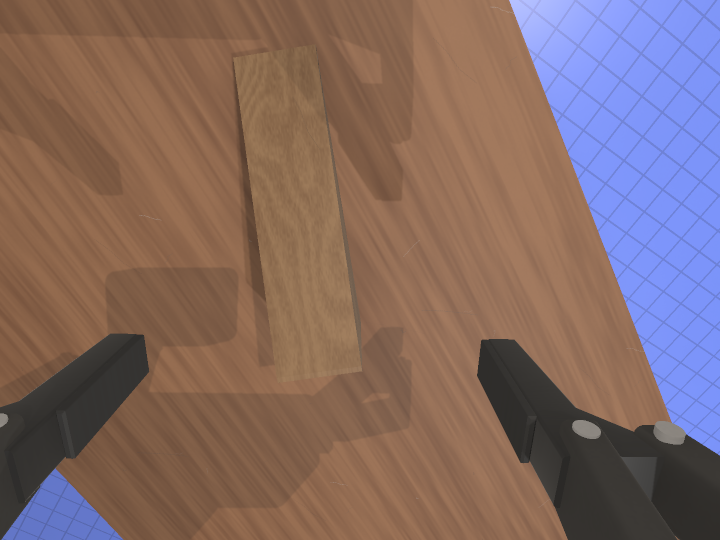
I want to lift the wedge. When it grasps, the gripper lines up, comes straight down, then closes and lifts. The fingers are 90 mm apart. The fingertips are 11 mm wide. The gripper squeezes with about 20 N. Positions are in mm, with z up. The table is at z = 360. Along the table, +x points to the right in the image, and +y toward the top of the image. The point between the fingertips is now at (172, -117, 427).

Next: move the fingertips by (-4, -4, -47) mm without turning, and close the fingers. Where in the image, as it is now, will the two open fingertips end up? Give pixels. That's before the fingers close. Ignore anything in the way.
(195, 302) and (433, 305)

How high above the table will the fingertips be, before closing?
20 mm

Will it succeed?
Yes.

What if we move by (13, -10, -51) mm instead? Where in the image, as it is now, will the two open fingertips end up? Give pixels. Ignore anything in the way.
(244, 310) and (473, 314)

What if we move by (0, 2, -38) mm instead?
(195, 294) and (450, 298)
